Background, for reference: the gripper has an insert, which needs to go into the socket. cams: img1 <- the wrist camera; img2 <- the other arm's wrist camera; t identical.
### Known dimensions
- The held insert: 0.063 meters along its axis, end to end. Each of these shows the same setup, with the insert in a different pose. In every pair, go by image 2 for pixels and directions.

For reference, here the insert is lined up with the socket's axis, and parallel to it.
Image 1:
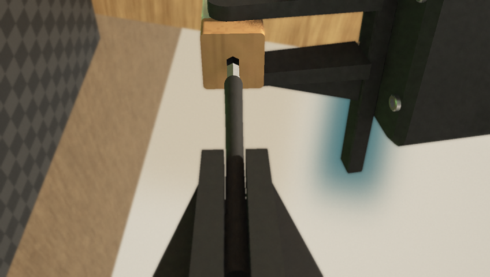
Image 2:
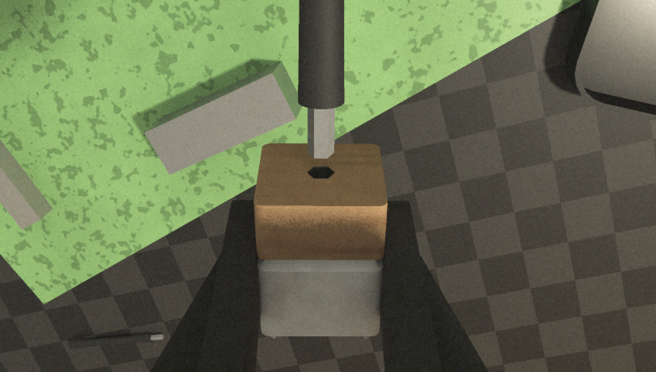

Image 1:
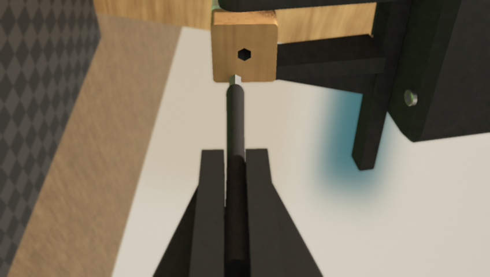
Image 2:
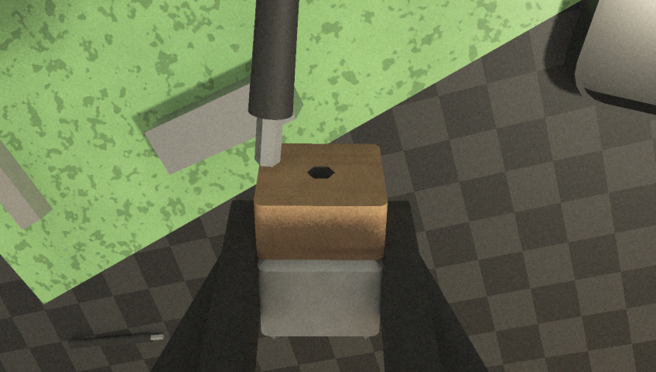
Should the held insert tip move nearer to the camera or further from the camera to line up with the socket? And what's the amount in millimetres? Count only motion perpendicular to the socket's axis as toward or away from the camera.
Nearer, 2.8 mm
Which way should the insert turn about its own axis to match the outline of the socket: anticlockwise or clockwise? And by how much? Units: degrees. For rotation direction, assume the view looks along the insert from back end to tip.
0.0 deg
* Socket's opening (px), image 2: (320, 172)

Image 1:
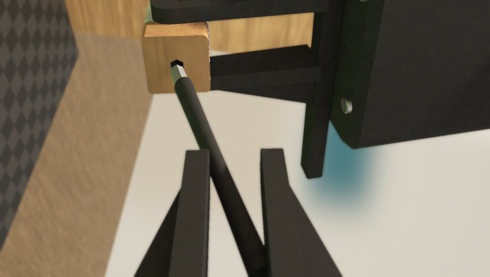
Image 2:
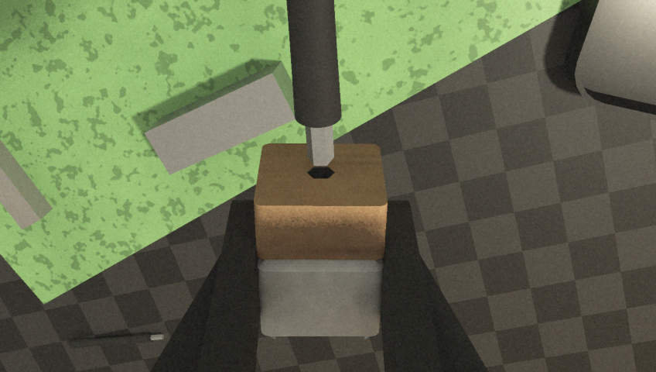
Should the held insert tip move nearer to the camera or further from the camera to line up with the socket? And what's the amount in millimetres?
0.0 mm
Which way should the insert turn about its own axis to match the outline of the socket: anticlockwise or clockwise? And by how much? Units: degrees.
Anticlockwise, 3.5 deg
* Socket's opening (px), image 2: (320, 172)

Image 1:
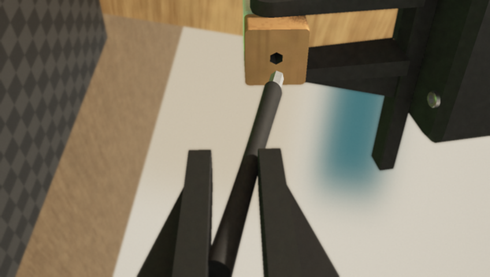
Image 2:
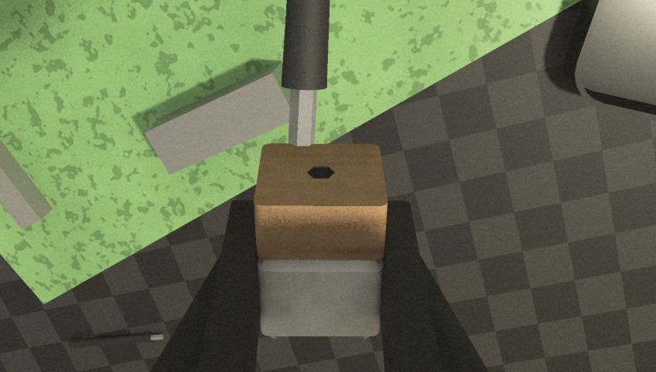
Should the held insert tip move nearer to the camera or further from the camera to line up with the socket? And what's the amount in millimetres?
0.0 mm
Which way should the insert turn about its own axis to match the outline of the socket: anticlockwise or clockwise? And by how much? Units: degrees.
Clockwise, 12.6 deg
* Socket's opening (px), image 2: (320, 172)

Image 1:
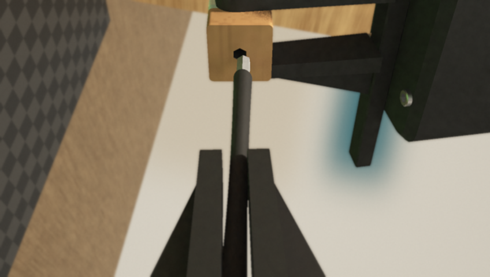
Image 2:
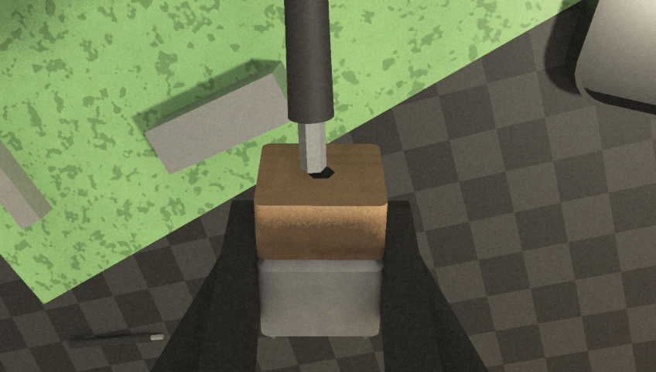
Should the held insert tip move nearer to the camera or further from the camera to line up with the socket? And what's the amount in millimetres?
Further, 0.9 mm
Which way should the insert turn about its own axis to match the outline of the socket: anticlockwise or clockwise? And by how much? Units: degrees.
Clockwise, 5.8 deg
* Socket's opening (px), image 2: (320, 172)

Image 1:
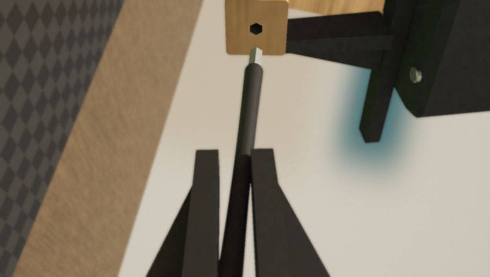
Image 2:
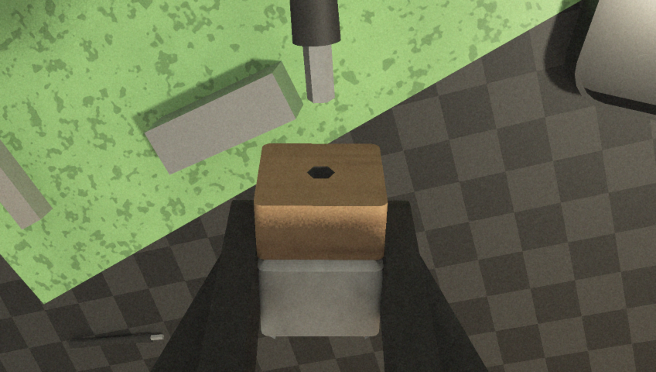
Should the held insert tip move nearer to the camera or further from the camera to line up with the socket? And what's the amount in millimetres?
Further, 0.1 mm
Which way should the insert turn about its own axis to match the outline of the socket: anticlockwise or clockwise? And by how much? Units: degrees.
Anticlockwise, 3.6 deg
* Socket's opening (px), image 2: (320, 172)
